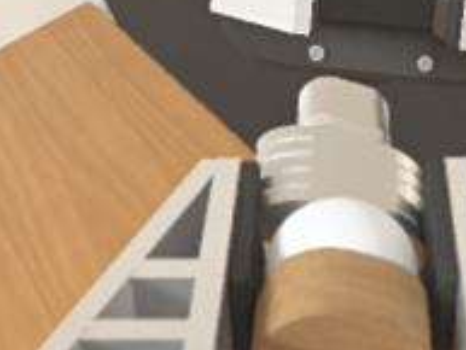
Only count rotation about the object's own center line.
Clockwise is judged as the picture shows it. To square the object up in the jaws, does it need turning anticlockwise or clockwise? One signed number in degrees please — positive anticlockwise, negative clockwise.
19
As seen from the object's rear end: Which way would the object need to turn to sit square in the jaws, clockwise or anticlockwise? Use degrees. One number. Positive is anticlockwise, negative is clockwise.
19
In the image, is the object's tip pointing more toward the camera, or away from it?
Away
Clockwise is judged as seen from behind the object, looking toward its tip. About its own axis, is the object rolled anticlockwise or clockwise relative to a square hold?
Clockwise
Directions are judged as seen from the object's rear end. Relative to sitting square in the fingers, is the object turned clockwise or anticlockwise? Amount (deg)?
19° clockwise
